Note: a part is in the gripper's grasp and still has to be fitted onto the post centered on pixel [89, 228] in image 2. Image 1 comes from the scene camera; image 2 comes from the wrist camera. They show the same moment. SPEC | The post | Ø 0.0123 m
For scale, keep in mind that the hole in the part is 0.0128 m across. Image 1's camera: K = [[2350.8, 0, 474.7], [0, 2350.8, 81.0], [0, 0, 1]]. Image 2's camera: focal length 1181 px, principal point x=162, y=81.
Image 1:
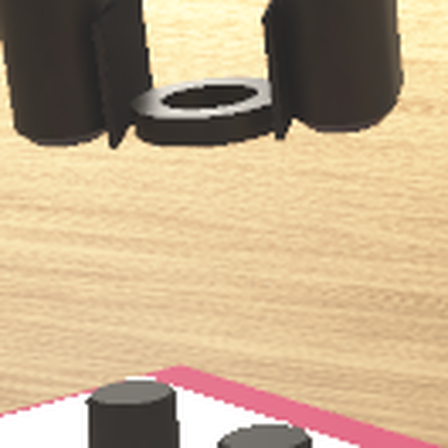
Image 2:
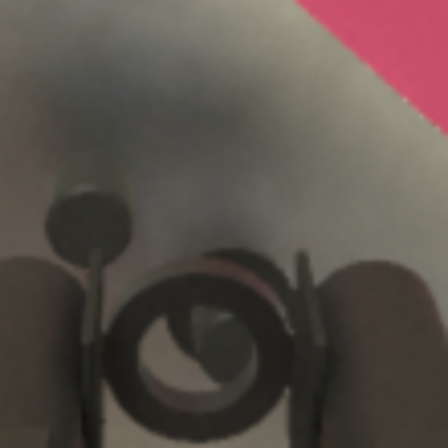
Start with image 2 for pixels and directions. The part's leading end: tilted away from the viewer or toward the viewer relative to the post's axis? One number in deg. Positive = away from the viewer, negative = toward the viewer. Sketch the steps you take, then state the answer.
If it were straight, the part would be seen about 25° from end-on
It's seen about 29° from end-on
Its back end leans 29 - 25 = 4° away from the viewer, so its leading end points toward the viewer
=> -4
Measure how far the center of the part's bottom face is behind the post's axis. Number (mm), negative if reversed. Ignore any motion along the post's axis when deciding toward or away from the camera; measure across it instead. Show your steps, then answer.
Image 2: leading end at x=197, y=340, post at x=89, y=228
Image 1: leading end at x=212, y=127, post at x=131, y=391
Let g be the gap along the axis, d the offset away from image 2's camera, and s the offset to the right in image 2
s ≈ 12.7 mm
In image 2 it looks 11.4 mm out along the axis: 0.33 g + 0.94 d - 0.11 s = 11.4
In image 1 it looks 33.6 mm out along the axis: 0.96 g - 0.29 d - 0.06 s = 33.6
Solving: g = 36.1 mm, d = 0.9 mm
=> 0.9
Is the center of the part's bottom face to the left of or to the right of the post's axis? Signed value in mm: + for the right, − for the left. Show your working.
Leading end at x=197, y=340, post at x=89, y=228
Gap along the axis ≈ 36.2 mm
Pushed straight on, it lands at x=180, y=230
Its miss has a component of 91.0 px to the right
Scale that way ≈ 7.17 px/mm
Offset = 91.0 / 7.17 = 12.7 mm
=> 12.7
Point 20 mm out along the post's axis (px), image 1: x=123, y=247
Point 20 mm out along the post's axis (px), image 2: x=85, y=283
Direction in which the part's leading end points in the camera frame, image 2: [0.00, -0.29, 0.96]
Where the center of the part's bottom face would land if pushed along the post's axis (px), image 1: x=224, y=392
